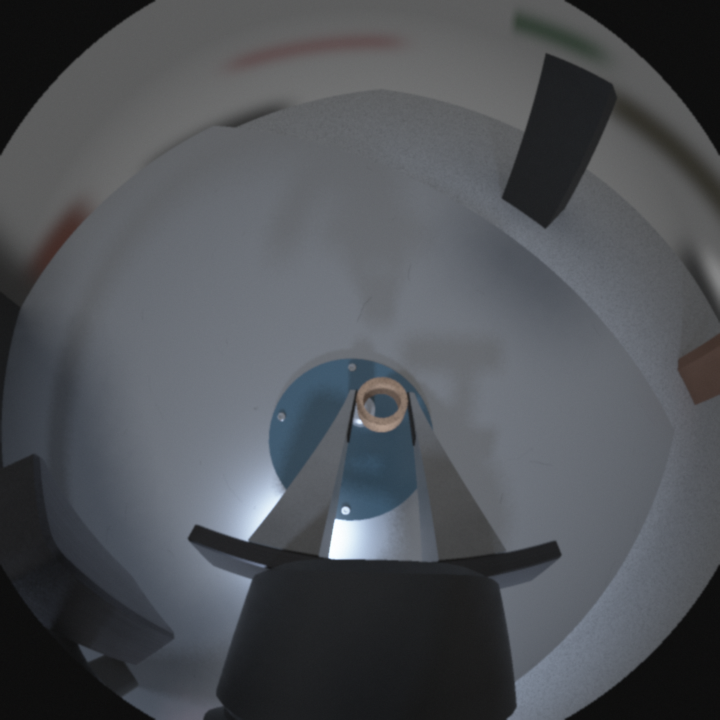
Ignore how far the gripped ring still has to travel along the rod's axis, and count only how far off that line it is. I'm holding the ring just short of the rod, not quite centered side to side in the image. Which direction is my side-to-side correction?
Leftward.
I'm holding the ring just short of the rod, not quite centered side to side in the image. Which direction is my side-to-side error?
Rightward.
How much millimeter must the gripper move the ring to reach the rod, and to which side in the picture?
12 mm to the left
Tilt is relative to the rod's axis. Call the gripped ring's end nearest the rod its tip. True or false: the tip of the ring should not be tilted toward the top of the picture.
False
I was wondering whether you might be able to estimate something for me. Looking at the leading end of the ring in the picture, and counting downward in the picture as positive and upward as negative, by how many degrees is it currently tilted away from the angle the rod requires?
+9°
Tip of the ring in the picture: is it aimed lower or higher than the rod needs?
lower
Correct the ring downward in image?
No
